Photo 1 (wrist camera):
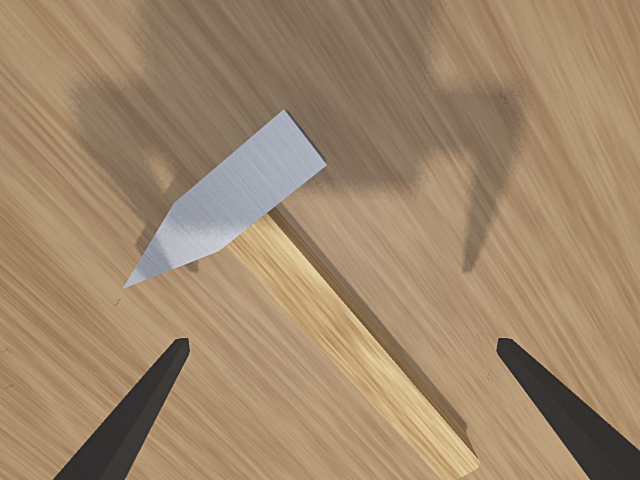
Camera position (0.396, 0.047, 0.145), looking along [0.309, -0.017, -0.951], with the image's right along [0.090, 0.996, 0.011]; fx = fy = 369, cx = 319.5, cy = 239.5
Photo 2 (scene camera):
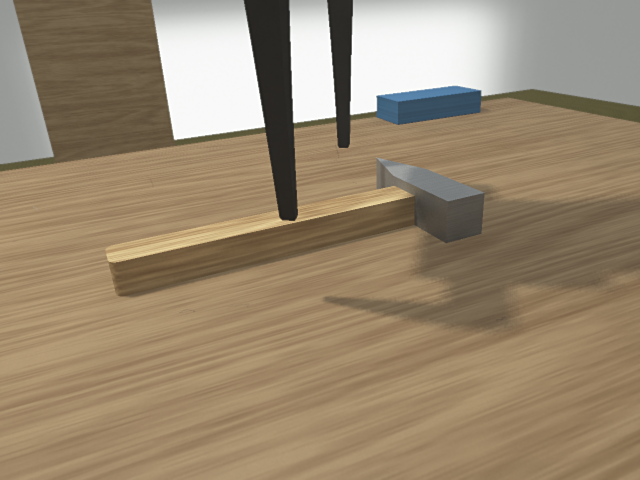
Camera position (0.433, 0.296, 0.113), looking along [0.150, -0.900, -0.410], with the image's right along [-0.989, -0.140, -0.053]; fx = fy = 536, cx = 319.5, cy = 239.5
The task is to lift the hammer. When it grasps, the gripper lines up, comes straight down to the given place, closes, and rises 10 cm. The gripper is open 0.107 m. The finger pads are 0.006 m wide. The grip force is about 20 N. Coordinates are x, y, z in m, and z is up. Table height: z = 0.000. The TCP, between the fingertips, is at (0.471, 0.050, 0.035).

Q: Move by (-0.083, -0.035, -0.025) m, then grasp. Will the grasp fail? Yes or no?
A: Yes
